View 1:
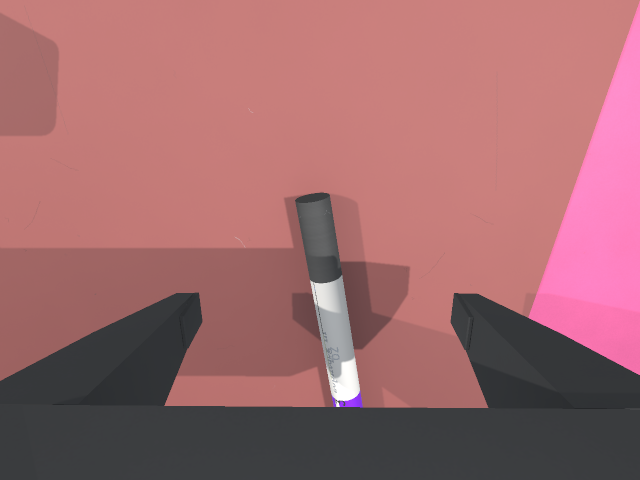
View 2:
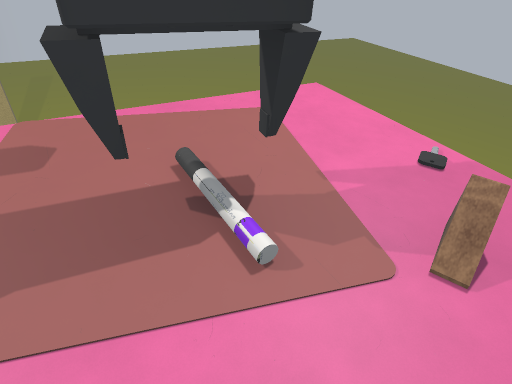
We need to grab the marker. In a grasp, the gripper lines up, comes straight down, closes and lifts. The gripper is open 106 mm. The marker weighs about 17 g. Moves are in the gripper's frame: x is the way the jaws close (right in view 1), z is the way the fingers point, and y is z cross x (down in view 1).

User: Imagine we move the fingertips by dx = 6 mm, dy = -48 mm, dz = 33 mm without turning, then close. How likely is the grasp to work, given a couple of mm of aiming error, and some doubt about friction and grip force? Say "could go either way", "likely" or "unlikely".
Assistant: unlikely

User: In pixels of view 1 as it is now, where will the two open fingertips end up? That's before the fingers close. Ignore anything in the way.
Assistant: (223, 179) and (456, 178)

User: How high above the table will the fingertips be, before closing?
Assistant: 6 mm
